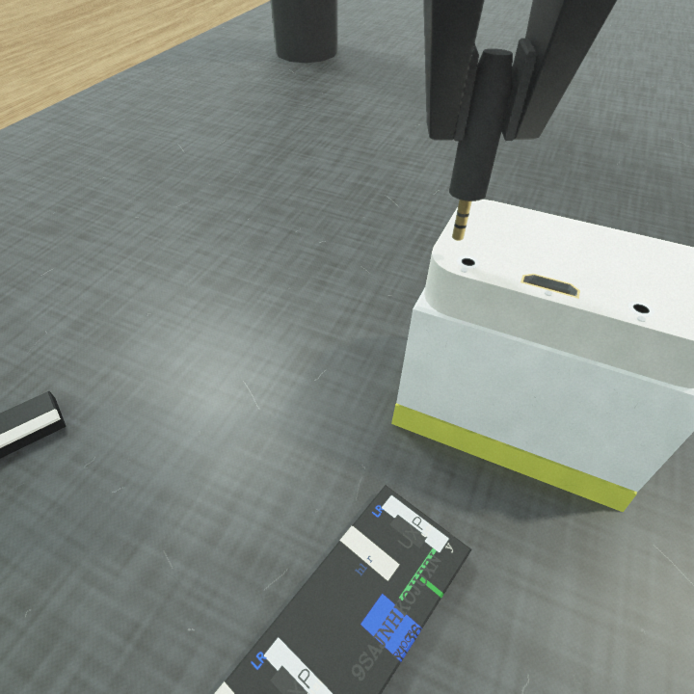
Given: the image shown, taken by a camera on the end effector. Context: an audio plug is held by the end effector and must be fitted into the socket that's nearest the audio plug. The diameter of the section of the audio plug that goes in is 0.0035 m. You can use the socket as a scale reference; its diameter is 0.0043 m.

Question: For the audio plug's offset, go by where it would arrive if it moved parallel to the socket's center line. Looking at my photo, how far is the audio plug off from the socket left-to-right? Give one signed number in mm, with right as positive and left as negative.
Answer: -5 mm
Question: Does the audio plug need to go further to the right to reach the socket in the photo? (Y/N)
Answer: Y
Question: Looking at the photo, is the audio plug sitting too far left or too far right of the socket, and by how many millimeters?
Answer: Too far left, 5 mm
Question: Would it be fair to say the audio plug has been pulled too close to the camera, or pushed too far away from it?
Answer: pushed
